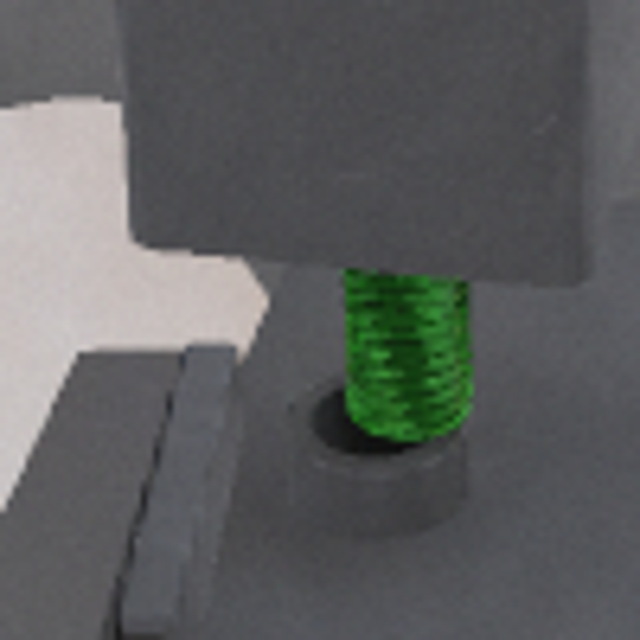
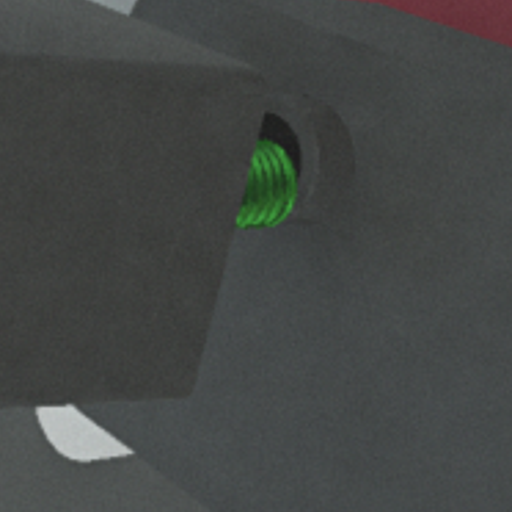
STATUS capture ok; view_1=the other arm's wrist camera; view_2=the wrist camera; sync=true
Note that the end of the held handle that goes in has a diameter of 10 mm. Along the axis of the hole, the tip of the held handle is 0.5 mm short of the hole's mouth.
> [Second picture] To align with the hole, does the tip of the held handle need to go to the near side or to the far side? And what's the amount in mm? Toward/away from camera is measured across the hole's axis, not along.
Far side, 0.3 mm
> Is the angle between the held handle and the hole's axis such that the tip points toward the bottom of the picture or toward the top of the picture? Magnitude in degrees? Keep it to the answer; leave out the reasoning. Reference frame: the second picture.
0 degrees
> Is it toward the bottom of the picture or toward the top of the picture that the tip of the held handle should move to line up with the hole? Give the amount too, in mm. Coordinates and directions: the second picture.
Up, 2.8 mm
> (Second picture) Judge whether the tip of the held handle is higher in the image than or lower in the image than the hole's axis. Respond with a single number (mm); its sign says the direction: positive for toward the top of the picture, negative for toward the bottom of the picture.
-2.8
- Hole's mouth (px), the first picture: (376, 418)
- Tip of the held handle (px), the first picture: (410, 407)
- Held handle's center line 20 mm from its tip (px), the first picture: (404, 190)
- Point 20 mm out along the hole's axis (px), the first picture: (368, 201)
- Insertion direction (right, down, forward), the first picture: [-0.01, 0.84, 0.54]
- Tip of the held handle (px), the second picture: (264, 183)
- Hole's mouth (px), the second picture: (264, 158)
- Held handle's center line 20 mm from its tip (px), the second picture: (136, 180)
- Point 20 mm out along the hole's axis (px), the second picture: (137, 154)
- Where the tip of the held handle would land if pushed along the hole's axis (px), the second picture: (267, 183)
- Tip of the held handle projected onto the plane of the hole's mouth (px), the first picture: (410, 412)
